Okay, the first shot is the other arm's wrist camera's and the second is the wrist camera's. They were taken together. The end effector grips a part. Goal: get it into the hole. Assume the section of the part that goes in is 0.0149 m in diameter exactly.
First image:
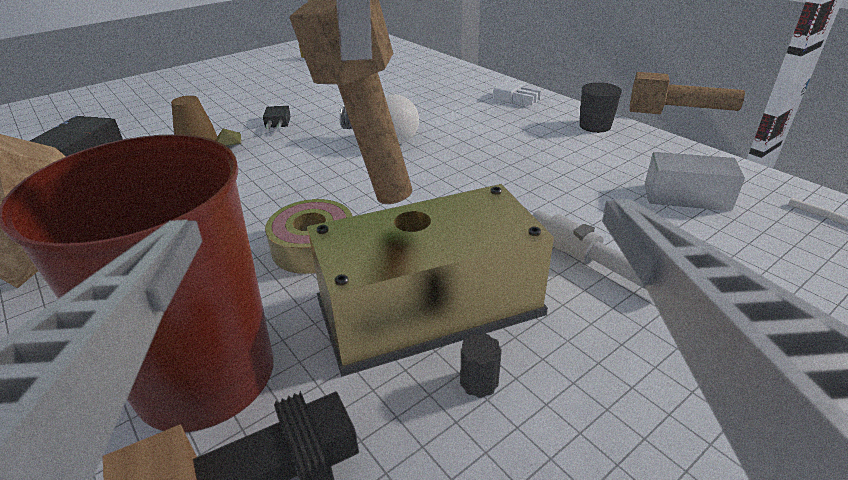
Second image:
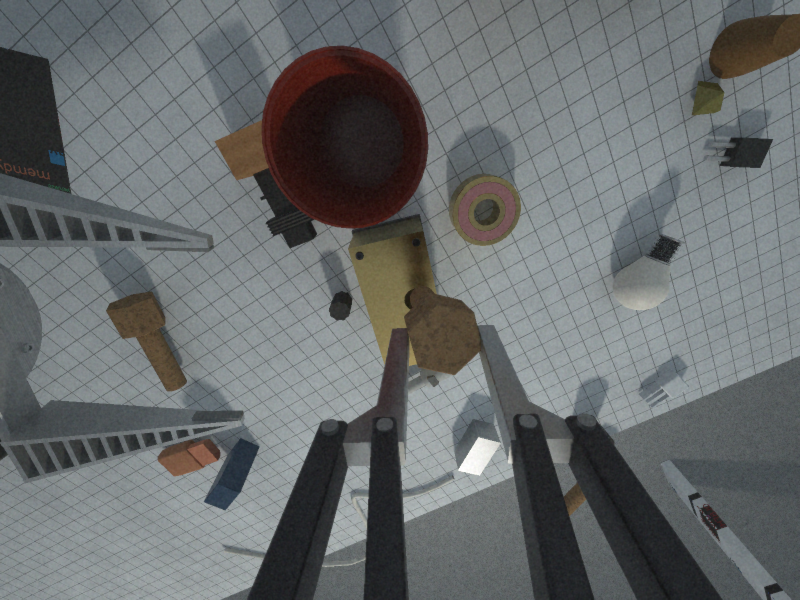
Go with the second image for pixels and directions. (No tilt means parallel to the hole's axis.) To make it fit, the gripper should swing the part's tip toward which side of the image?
Right
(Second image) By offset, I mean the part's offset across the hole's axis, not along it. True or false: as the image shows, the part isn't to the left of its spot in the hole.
True
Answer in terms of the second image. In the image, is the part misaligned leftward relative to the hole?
No
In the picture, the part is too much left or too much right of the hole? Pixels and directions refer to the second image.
Too much right
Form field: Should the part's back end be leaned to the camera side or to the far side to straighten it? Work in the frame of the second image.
The back end should be leaned 11.6° to the far side.
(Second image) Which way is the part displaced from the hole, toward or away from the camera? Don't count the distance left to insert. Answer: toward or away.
toward
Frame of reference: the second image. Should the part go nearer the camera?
No
